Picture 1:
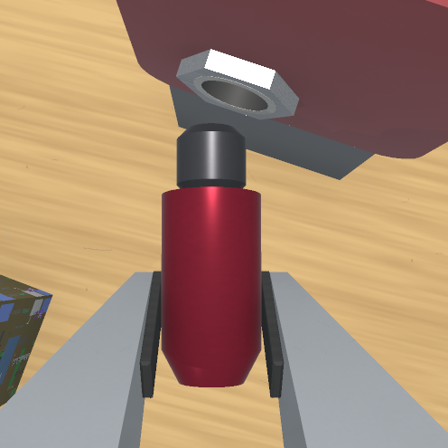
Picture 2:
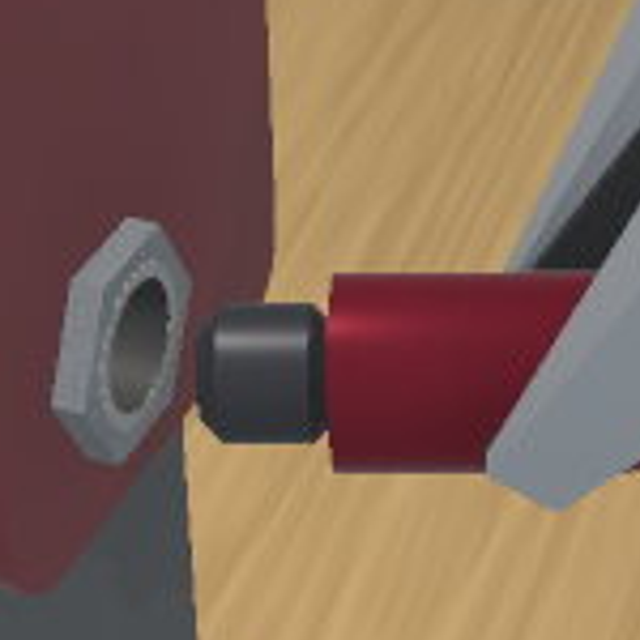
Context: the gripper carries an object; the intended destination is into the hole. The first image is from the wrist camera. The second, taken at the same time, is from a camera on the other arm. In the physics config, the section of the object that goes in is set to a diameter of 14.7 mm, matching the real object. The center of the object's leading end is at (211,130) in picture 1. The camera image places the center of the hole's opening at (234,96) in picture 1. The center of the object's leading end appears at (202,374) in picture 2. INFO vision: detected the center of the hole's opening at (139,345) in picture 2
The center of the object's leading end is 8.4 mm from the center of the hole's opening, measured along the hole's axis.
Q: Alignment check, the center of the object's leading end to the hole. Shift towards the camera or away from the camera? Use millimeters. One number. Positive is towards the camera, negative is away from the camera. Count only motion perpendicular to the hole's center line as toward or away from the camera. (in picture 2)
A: -1.9

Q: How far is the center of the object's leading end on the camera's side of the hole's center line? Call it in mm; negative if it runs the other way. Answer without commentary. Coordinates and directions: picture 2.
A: 1.9

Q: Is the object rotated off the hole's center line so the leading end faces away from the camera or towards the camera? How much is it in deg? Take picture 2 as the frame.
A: towards, 14 degrees

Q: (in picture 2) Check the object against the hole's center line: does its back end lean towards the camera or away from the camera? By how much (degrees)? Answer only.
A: away, 14 degrees

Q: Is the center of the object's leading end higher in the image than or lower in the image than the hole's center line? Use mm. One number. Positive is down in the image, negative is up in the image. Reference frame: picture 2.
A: 1.5

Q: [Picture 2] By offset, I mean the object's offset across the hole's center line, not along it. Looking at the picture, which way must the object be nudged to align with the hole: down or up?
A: Up

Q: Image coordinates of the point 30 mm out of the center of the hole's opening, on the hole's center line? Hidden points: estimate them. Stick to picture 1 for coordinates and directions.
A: (190,230)

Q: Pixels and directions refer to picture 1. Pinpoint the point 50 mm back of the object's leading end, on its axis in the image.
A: (211,366)

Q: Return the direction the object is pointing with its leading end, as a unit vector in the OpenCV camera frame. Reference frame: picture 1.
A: [0.00, -1.00, 0.03]

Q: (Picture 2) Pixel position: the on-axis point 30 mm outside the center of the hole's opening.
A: (402,402)

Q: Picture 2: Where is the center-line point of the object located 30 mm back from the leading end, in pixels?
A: (487,372)

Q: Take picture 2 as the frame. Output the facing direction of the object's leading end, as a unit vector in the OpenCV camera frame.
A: [-1.00, 0.00, 0.03]

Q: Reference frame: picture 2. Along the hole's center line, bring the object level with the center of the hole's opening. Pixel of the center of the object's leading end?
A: (129,358)

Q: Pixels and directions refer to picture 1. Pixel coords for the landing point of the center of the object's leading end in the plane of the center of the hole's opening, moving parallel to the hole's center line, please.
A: (223,92)
